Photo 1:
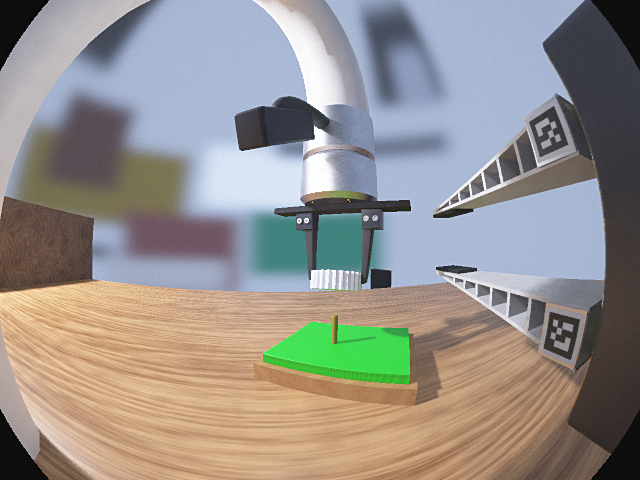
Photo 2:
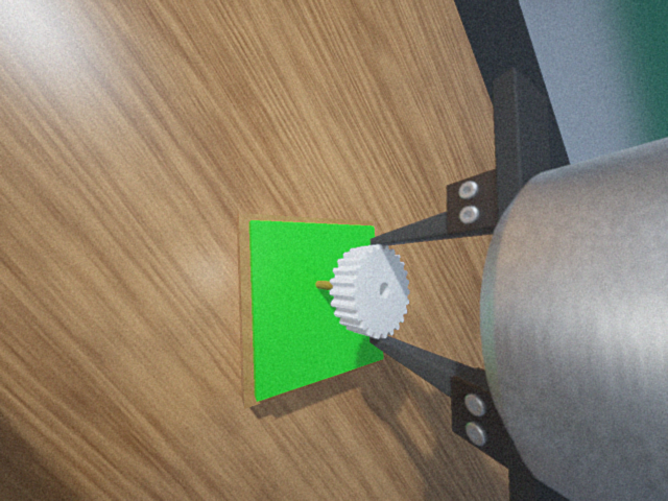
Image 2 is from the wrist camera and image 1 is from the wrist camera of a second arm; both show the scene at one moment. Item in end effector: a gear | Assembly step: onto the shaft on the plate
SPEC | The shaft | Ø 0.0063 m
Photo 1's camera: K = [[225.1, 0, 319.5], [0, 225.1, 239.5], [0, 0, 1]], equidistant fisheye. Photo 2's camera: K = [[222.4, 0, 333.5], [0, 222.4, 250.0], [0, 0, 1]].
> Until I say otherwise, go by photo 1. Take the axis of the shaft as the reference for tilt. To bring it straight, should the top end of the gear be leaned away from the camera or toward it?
Lean it 11 degrees toward the camera.

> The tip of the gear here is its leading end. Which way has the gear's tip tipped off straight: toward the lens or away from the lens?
Toward the lens, by 11°.

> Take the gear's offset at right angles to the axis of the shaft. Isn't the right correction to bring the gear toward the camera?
Yes

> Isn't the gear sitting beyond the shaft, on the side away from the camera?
Yes

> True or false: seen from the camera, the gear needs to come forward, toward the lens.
True

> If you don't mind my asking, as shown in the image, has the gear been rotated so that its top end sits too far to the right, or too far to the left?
Its top end sits 3° too far to the right.

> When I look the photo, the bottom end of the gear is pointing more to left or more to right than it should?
left

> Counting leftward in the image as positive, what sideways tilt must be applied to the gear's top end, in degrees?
3°
